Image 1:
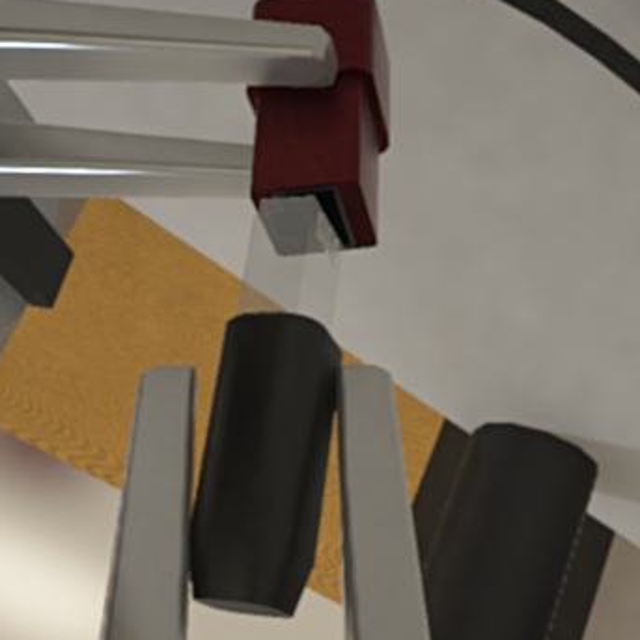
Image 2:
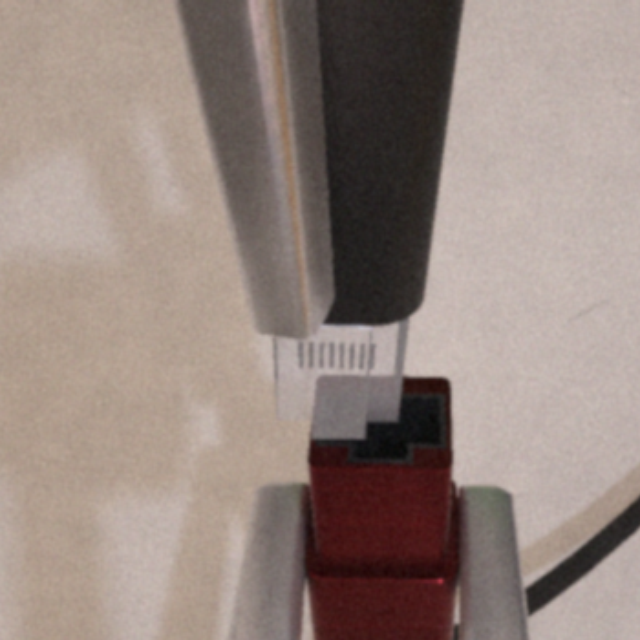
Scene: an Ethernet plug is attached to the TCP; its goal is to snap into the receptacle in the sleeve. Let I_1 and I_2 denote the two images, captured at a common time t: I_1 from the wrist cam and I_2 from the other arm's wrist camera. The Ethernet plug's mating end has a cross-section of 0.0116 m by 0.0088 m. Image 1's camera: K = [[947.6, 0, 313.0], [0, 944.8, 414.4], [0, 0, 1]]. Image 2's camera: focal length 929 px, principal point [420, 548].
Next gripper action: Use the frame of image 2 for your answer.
Tilt the Ethernet plug's rear end 4 degrees left and 7 degrees to the far side, pivoting on its tip. Roll it 4 degrees clockwise, as seen from its rear end. Move the Ethernet plug 4.4 mm right. Then push it straight in.
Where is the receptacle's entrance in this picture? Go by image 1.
[315, 220]
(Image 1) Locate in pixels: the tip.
[303, 222]
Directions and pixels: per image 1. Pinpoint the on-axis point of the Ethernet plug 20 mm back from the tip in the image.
[279, 376]
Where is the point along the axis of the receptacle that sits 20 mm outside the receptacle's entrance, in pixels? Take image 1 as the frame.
[310, 362]
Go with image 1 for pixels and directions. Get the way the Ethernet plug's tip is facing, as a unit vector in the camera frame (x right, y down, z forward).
[0.13, -0.94, 0.31]
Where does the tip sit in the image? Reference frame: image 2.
[336, 396]
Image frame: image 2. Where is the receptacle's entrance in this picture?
[382, 419]
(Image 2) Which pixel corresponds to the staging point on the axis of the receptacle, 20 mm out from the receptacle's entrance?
[379, 245]
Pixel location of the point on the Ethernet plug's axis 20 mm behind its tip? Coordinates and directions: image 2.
[342, 230]
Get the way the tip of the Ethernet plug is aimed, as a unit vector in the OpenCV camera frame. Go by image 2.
[-0.10, 0.53, 0.84]
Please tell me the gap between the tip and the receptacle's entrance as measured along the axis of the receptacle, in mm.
3.3
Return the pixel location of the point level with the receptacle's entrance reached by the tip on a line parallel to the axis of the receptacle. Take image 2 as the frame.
[338, 421]
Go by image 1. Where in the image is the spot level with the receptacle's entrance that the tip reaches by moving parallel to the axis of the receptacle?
[304, 199]
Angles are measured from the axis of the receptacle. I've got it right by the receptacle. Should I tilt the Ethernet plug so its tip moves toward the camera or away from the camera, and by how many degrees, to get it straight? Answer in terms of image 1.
Tip away from the camera, 6°
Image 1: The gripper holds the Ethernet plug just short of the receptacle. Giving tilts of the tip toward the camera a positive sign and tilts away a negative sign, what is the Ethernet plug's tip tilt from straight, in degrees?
+6°
